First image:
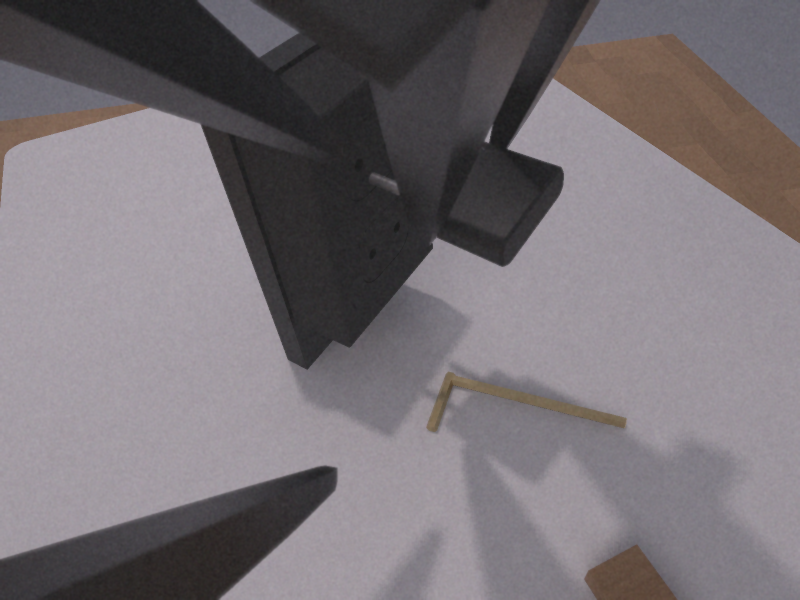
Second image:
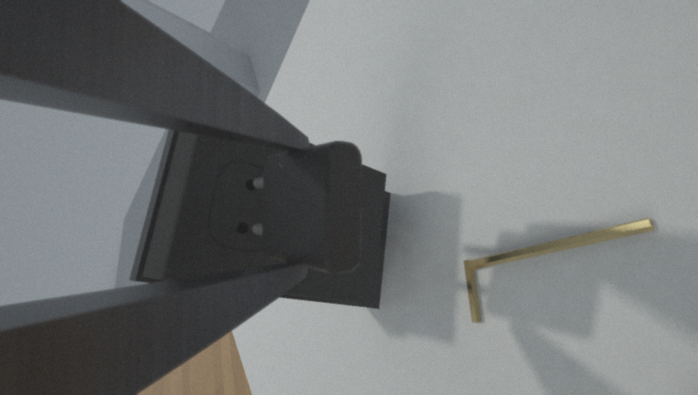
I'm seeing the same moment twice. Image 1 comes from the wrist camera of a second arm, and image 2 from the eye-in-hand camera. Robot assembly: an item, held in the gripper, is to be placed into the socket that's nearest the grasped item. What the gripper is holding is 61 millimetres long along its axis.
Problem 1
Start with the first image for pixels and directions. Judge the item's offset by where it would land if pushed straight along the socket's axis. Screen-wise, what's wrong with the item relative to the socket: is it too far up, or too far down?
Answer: It's too far down on the screen.
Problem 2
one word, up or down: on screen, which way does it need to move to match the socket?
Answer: up
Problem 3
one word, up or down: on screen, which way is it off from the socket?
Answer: down
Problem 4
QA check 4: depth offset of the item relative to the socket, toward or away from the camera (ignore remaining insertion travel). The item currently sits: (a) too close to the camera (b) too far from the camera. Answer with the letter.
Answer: b
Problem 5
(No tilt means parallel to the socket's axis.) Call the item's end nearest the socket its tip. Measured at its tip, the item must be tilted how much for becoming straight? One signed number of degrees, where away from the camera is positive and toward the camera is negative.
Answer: -5°
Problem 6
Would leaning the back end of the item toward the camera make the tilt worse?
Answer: Yes
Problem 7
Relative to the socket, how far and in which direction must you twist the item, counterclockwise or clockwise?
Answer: Twist it 13° clockwise.
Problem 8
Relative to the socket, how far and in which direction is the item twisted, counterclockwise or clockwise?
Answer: It's twisted 13° counterclockwise.
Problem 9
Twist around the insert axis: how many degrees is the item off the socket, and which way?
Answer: 13°, counterclockwise
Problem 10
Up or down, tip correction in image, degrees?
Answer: Down 4°
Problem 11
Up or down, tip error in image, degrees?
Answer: Up 4°
